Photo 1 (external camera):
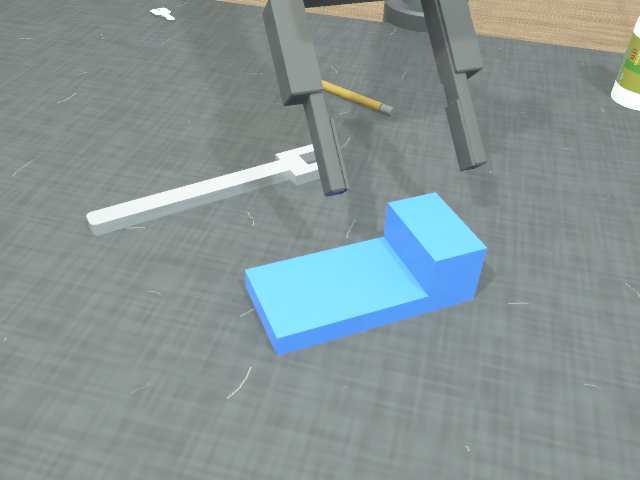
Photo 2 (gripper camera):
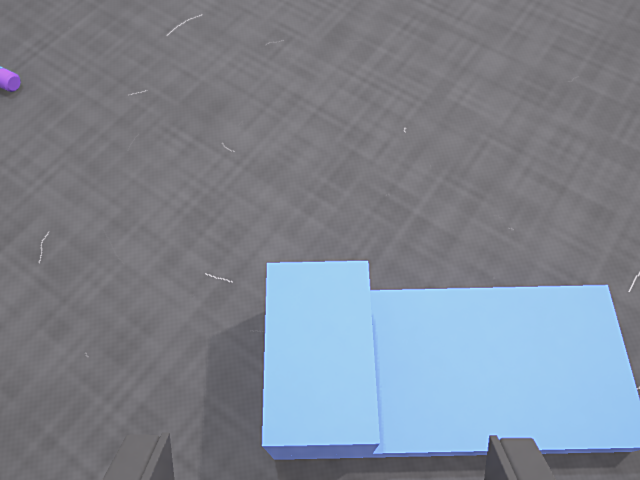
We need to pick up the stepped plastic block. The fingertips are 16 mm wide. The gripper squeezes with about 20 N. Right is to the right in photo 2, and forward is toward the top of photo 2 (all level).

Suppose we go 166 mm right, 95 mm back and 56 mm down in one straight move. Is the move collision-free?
No.
